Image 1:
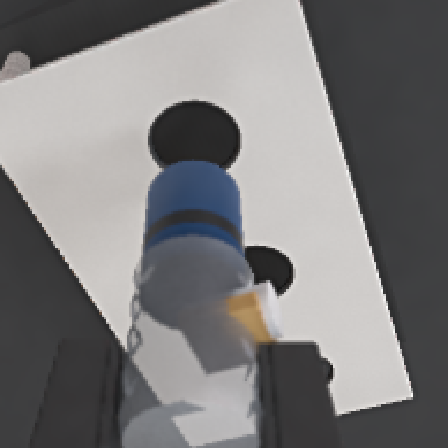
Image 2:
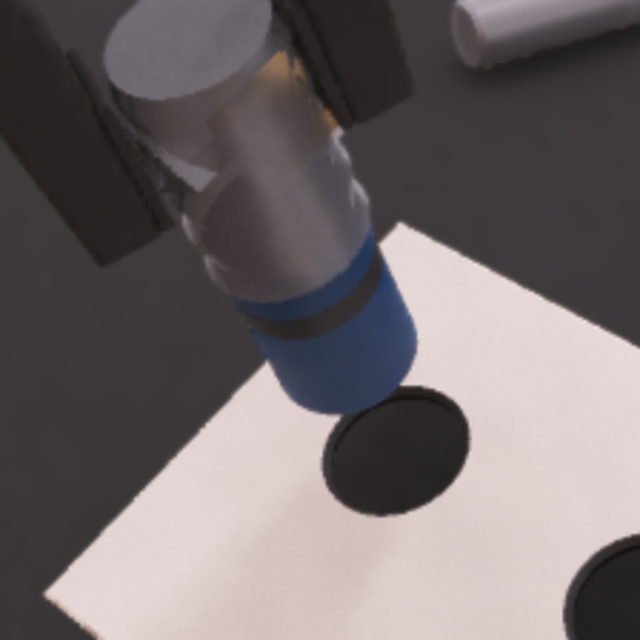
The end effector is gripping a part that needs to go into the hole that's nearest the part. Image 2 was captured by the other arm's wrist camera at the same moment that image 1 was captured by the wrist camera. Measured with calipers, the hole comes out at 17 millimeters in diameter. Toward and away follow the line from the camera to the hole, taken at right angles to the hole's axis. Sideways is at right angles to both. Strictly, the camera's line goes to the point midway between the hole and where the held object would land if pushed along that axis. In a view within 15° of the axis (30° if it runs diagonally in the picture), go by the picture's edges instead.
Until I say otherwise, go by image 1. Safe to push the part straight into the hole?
Yes. It's lined up and straight, so guide it straight in.
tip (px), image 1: (194, 197)
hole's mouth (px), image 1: (194, 142)
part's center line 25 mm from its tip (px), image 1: (193, 292)
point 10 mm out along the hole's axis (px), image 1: (194, 170)
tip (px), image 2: (349, 357)
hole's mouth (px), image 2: (395, 449)
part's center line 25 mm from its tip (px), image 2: (279, 217)
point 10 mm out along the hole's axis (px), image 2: (371, 401)
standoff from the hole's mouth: 1.9 cm
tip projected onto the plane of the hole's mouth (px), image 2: (395, 449)
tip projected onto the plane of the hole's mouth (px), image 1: (194, 142)

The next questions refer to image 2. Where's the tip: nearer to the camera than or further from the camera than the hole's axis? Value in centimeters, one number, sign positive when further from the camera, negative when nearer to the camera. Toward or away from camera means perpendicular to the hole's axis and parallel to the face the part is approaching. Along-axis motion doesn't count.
0.0
